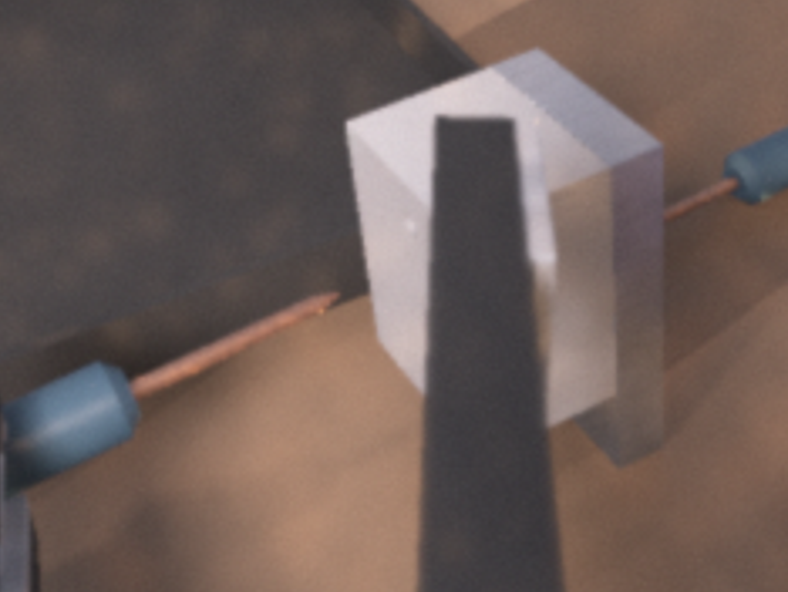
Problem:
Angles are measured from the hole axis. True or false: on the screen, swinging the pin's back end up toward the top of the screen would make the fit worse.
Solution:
False
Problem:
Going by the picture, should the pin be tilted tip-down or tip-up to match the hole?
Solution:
tip-down
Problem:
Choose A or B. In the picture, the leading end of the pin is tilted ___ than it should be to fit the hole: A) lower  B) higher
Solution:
B
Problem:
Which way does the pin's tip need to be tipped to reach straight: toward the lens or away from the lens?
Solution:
Away from the lens, by 4°.
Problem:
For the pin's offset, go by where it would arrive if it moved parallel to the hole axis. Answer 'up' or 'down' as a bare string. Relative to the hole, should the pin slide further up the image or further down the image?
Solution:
up
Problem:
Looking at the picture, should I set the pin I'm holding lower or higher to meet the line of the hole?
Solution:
higher
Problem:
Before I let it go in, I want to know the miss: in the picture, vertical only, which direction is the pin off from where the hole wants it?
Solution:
Down
